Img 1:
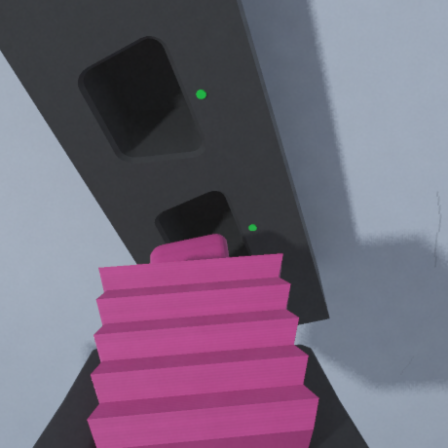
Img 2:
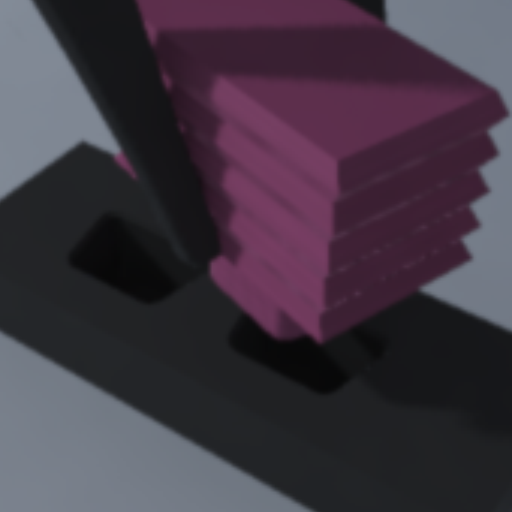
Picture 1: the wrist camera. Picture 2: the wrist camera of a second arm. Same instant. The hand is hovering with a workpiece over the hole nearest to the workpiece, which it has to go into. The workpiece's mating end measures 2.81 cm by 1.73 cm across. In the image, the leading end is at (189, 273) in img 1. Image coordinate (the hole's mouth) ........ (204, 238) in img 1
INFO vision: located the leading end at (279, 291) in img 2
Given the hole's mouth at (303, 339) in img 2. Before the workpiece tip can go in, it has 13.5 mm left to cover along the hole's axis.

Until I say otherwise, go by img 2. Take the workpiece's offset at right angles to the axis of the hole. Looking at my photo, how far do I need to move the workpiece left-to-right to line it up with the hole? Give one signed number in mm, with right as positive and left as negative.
+4.8 mm
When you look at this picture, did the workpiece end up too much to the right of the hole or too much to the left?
left
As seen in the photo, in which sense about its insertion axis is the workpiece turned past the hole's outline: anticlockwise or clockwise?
clockwise
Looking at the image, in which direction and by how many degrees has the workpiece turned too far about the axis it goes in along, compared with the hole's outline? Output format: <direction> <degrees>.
clockwise 17.0
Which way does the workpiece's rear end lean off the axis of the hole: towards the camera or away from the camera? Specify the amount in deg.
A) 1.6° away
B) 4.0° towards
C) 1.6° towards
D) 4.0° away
A
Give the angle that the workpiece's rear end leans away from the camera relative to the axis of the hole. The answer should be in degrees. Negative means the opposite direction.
+1.6
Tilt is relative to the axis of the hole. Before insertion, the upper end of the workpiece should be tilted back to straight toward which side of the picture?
Left
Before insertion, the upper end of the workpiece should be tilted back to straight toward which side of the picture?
Left
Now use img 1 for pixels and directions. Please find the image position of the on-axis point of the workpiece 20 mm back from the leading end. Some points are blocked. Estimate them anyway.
(195, 348)
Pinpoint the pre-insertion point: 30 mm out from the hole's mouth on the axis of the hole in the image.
(208, 340)
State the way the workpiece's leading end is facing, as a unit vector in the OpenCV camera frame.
[-0.09, -0.67, 0.73]
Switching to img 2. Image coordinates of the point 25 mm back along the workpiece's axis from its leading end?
(287, 180)
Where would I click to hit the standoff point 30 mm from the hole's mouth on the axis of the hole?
(307, 221)
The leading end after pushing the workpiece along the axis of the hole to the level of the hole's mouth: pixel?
(278, 340)
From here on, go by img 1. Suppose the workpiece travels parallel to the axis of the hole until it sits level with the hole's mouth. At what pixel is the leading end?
(189, 232)
